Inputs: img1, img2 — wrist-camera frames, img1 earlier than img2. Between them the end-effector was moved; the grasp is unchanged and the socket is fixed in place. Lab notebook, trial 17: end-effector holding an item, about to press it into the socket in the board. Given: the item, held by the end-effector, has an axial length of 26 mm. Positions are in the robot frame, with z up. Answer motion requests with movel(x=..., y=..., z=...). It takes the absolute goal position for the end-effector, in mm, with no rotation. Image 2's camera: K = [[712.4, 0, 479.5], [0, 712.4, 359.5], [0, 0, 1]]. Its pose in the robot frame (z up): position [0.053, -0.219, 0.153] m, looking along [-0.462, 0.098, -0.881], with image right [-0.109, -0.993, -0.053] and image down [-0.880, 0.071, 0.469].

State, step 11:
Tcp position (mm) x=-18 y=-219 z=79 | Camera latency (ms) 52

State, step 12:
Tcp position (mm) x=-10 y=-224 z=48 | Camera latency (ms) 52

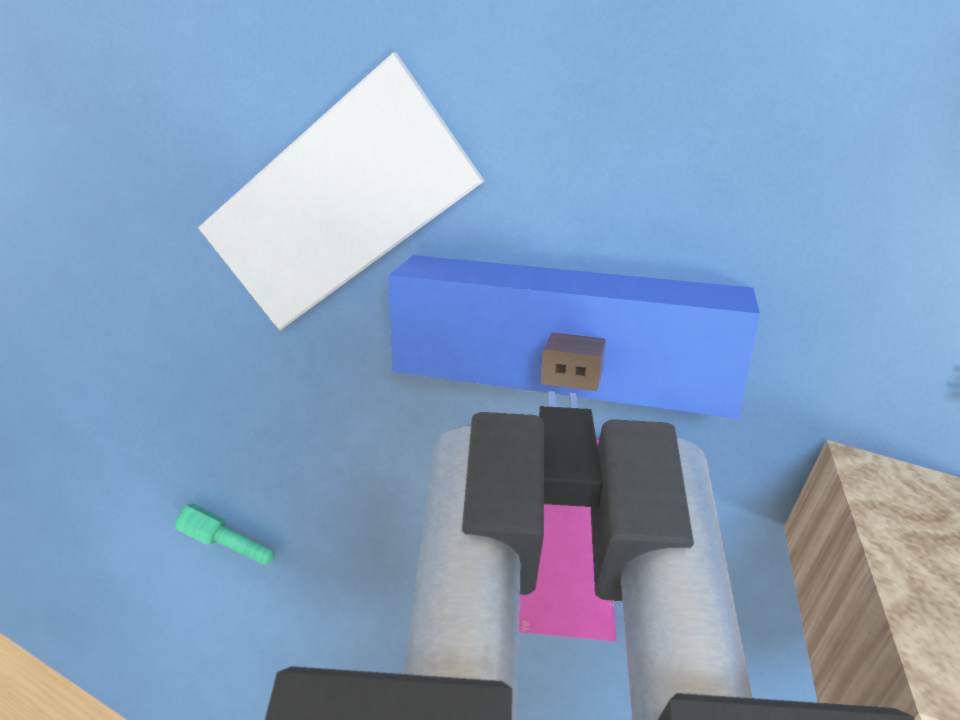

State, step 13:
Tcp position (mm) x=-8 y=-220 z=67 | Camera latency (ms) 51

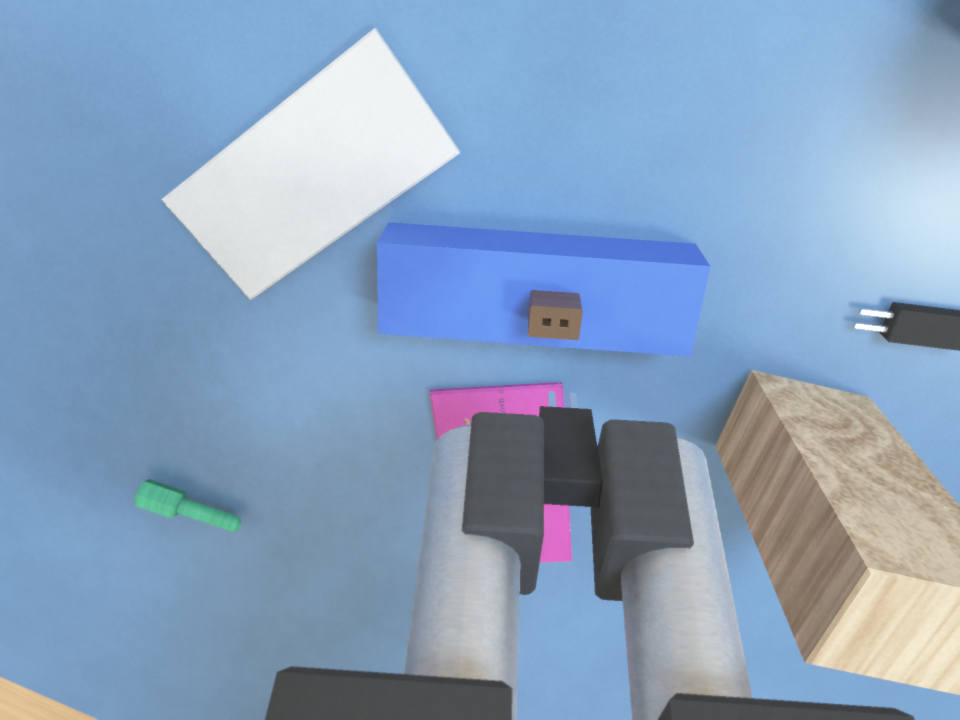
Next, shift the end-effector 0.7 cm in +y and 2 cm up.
movel(x=-8, y=-213, z=87)
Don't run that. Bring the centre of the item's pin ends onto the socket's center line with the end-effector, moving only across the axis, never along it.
movel(x=-8, y=-220, z=67)
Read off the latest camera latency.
51 ms
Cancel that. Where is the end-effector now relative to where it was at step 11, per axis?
x=10 y=-1 z=-12
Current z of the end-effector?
67 mm
